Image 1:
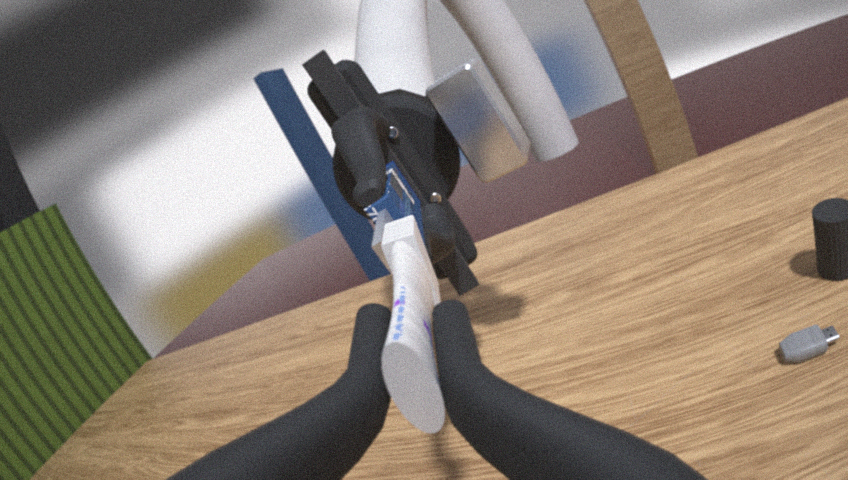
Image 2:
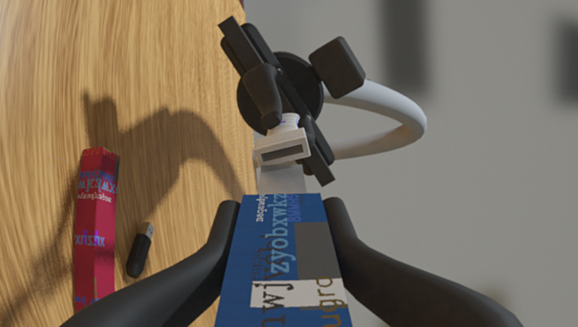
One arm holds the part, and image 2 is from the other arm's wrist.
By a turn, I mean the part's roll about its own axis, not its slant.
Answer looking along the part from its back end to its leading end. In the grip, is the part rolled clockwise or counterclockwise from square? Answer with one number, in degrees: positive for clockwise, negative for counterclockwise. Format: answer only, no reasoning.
-17
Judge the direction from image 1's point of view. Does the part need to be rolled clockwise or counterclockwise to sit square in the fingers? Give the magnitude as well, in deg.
clockwise, 17 deg
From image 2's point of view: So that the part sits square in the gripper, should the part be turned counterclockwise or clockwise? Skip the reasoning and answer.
counterclockwise
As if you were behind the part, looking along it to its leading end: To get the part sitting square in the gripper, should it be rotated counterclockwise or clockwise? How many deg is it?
clockwise, 17 deg
